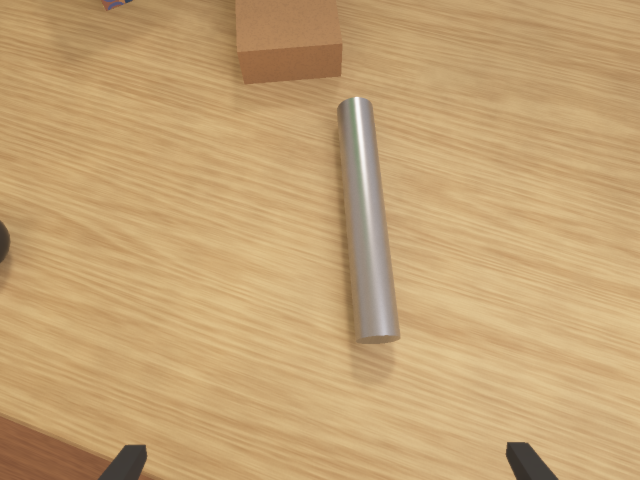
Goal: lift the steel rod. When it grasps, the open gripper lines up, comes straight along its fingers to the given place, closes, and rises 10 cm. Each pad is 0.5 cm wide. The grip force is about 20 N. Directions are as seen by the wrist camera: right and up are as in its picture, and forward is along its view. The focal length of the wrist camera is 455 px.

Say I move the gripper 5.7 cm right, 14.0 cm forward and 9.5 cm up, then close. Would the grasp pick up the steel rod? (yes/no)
yes

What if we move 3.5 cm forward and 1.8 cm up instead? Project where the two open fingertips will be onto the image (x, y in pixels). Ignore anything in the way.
(181, 356) and (466, 354)

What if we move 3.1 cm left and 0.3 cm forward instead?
(45, 446) and (397, 444)

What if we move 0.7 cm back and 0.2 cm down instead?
(137, 468) and (516, 466)

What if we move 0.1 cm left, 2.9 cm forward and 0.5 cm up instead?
(176, 398) and (471, 396)

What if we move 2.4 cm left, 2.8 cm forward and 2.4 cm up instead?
(108, 346) and (404, 343)

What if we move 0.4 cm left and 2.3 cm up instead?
(133, 372) and (493, 369)

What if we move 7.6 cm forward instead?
(209, 374) and (438, 372)
